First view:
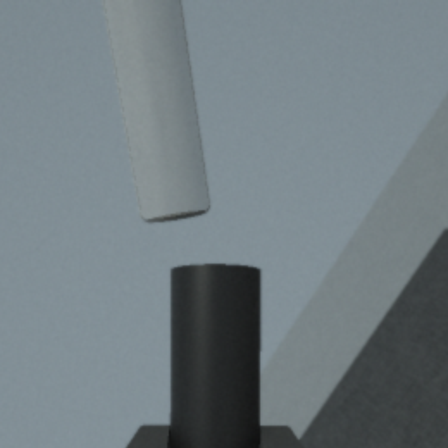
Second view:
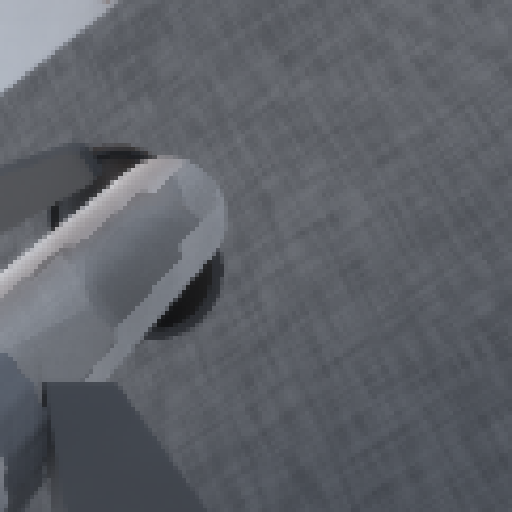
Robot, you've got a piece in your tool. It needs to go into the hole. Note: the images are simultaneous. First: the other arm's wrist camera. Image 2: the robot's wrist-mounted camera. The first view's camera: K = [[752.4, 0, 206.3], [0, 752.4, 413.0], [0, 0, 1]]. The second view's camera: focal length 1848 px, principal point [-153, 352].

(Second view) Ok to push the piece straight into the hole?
Not yet. Swing the piece's rear end 20° to the right and 3° toward the top of the picture, pivoting on its leading end. Shift the piece 1.1 cm toward the bottom of the picture. Then push it straight in.
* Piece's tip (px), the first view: [176, 216]
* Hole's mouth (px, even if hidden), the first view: [215, 270]
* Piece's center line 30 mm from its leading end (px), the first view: [152, 69]
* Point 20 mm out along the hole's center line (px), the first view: [216, 175]
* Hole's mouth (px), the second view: [153, 273]
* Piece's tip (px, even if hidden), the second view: [168, 214]
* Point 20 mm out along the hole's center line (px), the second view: [173, 304]
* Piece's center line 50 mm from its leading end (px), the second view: [70, 310]
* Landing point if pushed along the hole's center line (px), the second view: [156, 199]
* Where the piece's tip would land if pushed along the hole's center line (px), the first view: [176, 273]

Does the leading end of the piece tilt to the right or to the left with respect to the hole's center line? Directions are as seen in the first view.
Right

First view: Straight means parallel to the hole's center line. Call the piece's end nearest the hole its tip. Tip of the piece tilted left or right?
Right

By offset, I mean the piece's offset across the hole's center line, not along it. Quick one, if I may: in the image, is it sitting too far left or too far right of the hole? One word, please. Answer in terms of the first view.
left

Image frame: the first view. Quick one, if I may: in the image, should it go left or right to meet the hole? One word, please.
right
